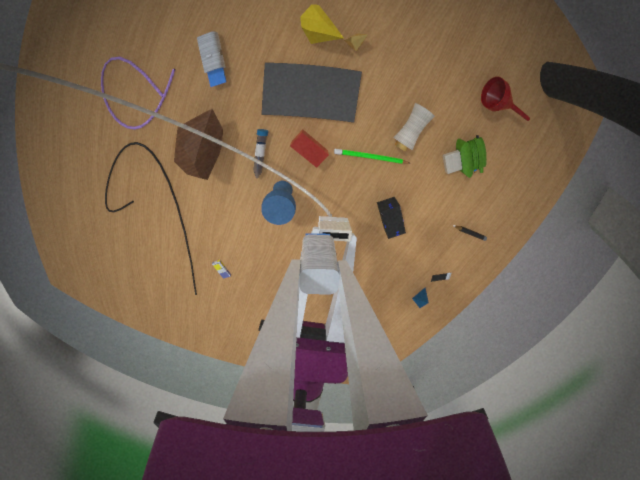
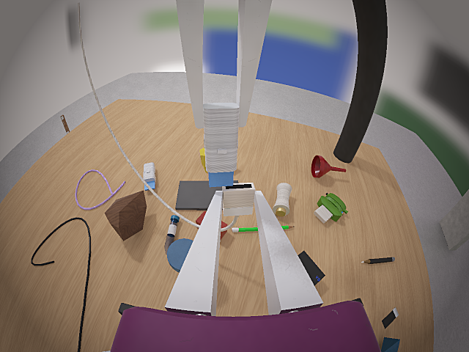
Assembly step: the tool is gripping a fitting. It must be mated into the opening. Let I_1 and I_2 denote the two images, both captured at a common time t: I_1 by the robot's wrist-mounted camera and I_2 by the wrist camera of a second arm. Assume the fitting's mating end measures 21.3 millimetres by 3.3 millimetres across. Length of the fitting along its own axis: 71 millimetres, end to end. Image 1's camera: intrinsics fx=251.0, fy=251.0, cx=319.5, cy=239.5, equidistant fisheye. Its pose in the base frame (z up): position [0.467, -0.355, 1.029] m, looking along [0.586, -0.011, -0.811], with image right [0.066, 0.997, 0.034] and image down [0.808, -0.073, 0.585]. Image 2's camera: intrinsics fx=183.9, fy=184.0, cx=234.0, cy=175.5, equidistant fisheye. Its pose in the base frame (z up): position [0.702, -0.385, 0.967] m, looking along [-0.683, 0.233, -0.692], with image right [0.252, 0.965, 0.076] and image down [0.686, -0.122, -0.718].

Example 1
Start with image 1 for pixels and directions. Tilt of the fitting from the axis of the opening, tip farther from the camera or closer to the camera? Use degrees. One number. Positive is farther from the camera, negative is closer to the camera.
0
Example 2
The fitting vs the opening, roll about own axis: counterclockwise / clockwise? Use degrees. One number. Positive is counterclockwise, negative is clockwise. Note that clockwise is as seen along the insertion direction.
2
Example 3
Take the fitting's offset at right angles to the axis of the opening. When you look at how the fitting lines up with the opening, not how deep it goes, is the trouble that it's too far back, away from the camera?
No
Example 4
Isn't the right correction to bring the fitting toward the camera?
No
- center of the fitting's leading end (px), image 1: (317,235)
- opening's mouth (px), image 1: (335,235)
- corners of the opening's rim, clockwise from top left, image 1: (322,231), (349,233), (348,239), (321,237)
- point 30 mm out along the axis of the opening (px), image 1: (338,251)
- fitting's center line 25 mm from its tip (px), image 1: (318,248)
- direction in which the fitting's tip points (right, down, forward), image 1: [-0.02, -0.44, 0.90]
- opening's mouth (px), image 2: (238,186)
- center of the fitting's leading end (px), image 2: (221,185)
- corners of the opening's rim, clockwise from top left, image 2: (225,185), (251,183), (252,187), (225,189)
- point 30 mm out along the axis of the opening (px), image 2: (240,157)
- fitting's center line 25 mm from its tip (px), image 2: (220,160)
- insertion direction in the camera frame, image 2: [-0.03, 0.82, 0.57]
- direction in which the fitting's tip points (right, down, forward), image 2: [-0.03, 0.82, 0.57]
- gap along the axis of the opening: 1.9 mm
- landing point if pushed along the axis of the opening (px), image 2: (221,187)
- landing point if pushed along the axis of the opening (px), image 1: (317,234)
